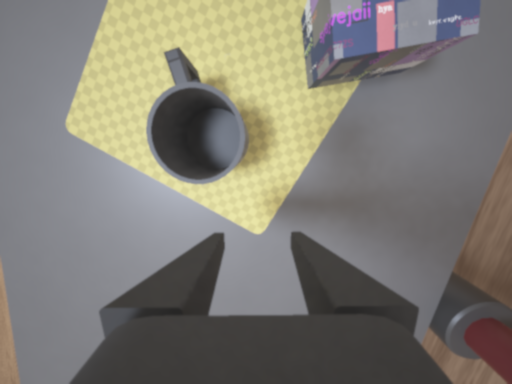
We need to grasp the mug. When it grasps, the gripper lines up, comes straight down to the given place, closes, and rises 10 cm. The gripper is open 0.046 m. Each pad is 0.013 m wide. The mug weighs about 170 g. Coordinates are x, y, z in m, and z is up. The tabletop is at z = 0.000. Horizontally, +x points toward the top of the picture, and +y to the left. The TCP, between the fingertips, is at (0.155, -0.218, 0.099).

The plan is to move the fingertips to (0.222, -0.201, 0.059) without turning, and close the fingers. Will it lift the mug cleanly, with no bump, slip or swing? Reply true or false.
true

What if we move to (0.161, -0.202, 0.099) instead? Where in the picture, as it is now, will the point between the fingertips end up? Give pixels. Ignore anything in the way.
(235, 232)

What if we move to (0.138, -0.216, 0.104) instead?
(256, 265)

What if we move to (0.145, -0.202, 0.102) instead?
(234, 255)

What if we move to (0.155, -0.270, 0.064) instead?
(317, 221)

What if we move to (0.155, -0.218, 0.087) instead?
(257, 232)

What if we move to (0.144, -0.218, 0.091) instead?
(257, 247)

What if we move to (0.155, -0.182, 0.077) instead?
(213, 227)

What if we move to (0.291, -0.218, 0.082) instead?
(257, 27)
